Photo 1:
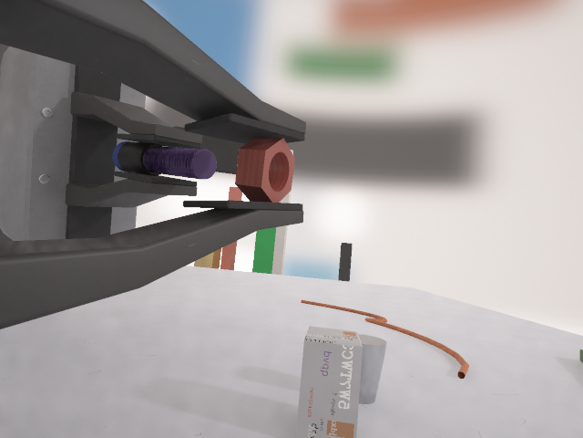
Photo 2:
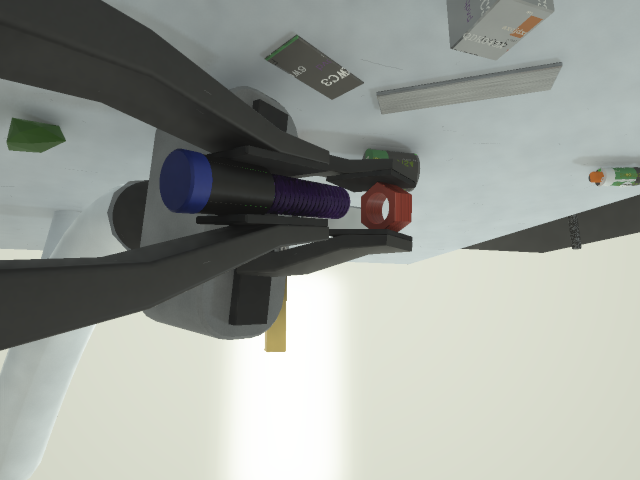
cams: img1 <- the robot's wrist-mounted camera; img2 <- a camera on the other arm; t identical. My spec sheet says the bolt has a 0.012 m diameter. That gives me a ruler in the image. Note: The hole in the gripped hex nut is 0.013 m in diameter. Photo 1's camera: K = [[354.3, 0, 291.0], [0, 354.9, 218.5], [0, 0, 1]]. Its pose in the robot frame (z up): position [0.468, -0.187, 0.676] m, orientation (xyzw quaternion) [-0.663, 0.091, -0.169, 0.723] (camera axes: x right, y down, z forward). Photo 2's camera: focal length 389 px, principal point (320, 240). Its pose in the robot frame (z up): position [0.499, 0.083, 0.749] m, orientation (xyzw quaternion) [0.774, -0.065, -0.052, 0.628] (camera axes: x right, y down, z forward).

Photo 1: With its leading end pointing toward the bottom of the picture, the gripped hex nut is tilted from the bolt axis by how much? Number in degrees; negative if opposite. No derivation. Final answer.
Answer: -1

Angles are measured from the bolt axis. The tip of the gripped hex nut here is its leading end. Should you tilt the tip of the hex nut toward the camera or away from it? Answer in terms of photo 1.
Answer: away

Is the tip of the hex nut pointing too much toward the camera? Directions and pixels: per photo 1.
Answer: Yes
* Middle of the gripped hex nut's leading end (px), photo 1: (253, 169)
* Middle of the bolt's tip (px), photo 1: (205, 164)
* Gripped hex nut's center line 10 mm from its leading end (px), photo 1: (278, 172)
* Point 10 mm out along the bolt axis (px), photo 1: (222, 166)
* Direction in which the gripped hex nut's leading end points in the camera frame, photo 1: [-0.87, -0.15, 0.46]
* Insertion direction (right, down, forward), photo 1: [-0.76, -0.15, 0.63]
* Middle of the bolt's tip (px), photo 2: (337, 202)
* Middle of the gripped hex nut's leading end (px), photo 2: (377, 208)
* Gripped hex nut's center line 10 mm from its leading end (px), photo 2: (393, 209)
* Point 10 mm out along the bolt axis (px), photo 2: (353, 205)
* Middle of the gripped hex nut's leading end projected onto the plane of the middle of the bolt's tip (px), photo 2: (338, 202)
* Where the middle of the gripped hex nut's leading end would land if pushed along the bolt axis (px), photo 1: (205, 164)
